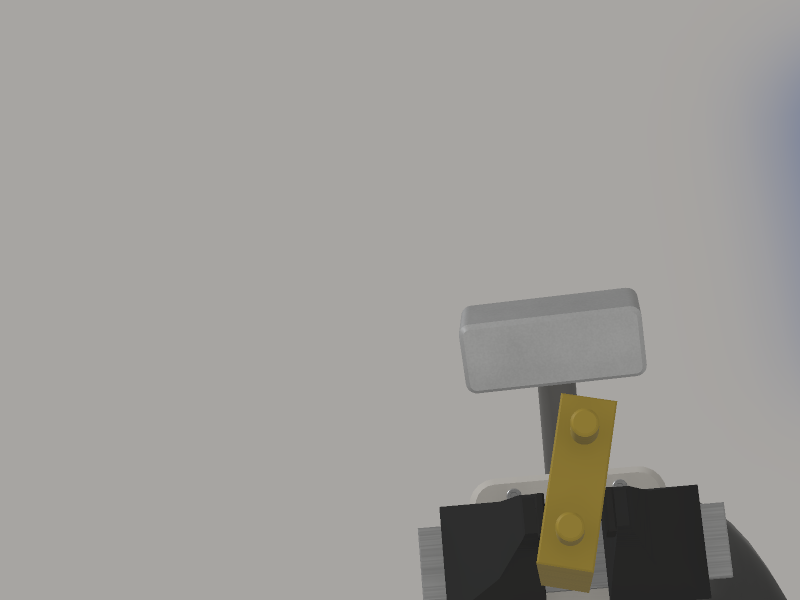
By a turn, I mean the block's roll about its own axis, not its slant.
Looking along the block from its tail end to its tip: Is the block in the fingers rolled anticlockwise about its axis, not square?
Yes
